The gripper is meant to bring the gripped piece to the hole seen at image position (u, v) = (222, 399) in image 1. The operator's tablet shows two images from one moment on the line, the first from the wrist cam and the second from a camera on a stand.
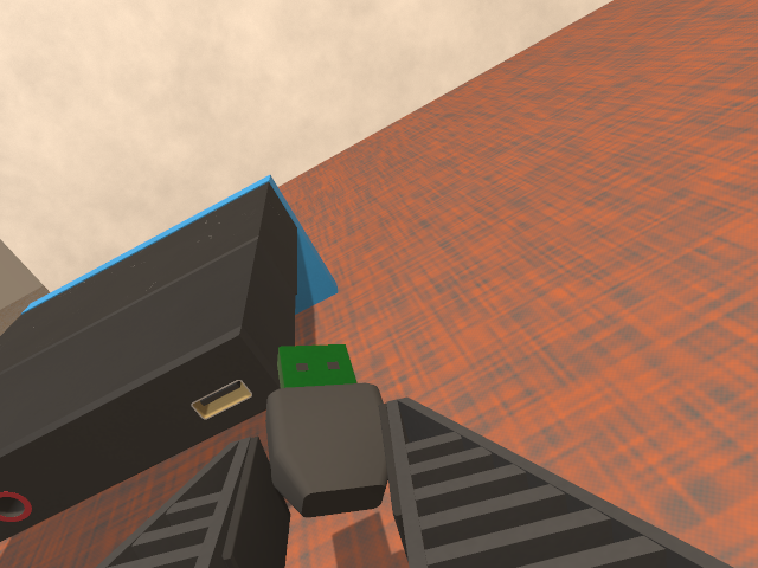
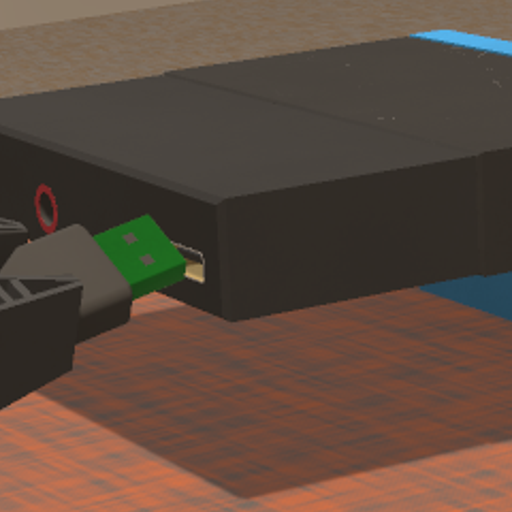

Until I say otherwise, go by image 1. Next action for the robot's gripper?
Swing the gripped piece's back end 8 degrees left and 8 degrees to the near side, pivoting on its tip. Turn it 34 degrees counterclockwise, as seen from its back end. Shift the gripped piece 16.5 mm left and 25.8 mm to the far side. Then push it straight in.
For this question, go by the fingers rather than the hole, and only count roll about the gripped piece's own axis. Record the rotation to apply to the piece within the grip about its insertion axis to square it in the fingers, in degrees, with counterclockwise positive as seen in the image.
+23°
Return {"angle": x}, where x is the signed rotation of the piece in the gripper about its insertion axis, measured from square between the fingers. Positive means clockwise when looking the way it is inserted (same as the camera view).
{"angle": 23}
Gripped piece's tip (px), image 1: (311, 353)
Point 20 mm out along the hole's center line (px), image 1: (208, 466)
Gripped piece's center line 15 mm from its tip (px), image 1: (325, 417)
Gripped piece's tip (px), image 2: (166, 246)
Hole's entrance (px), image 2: (186, 262)
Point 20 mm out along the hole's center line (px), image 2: (84, 280)
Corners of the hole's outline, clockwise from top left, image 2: (168, 242), (202, 254), (203, 282), (170, 269)
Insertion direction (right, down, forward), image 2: [0.88, -0.18, 0.44]
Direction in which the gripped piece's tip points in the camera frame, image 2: [0.84, -0.37, 0.41]
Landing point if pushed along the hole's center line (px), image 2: (263, 229)
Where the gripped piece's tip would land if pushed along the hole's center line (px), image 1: (309, 305)
